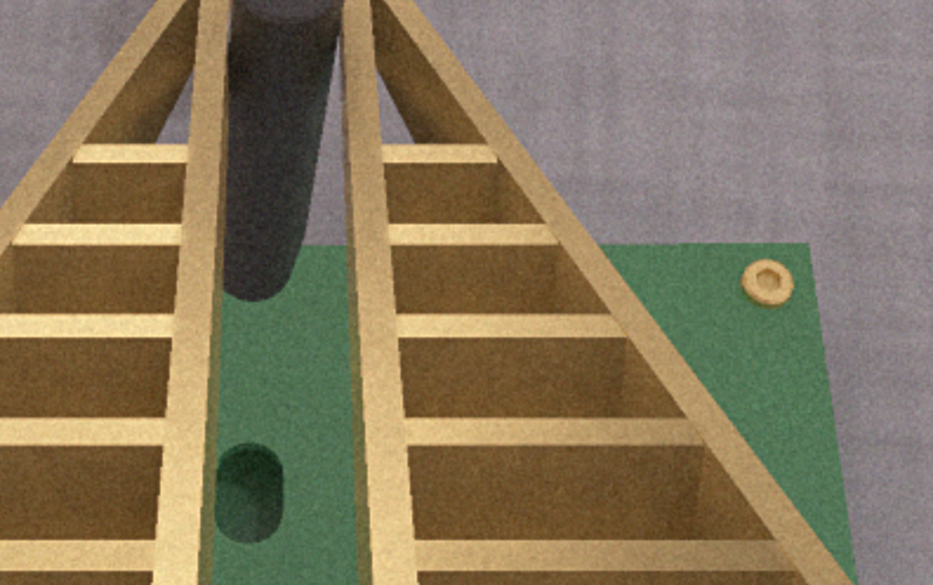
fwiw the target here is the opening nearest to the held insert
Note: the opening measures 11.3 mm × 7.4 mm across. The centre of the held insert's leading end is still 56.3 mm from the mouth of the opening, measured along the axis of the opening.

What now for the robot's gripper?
Tilt the held insert's upper end 4° left and 4° to the far side, pivoting on its lower end. Turn it 18° counterclockwise, as seen from its upper end. Shift the held insert 2.3 mm left. Then push it straight in.
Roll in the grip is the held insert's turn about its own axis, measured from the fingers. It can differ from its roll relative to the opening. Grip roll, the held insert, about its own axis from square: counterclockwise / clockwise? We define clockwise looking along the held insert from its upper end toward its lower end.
Clockwise
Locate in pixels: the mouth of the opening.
(248, 492)
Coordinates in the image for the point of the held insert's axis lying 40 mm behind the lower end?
(288, 13)
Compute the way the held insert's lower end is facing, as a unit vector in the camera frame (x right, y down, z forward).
[-0.06, 0.48, 0.88]
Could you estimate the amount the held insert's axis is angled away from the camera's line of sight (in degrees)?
24°
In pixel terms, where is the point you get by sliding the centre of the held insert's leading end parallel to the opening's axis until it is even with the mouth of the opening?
(270, 492)
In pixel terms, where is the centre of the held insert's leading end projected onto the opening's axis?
(231, 245)
